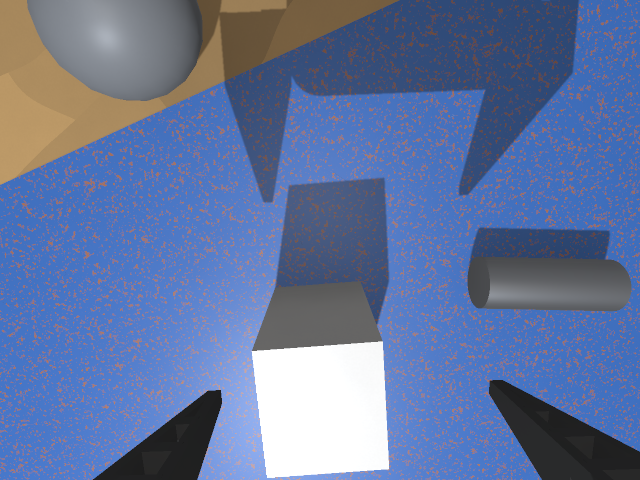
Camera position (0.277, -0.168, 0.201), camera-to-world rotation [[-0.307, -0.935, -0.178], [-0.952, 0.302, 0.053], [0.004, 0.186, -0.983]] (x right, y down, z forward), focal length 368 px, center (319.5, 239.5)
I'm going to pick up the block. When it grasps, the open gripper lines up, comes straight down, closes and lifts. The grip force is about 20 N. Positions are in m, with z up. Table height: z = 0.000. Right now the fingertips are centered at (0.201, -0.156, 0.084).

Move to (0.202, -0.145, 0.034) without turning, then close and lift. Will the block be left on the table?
No.

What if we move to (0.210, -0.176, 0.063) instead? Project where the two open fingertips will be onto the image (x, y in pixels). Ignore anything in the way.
(272, 331) and (508, 323)
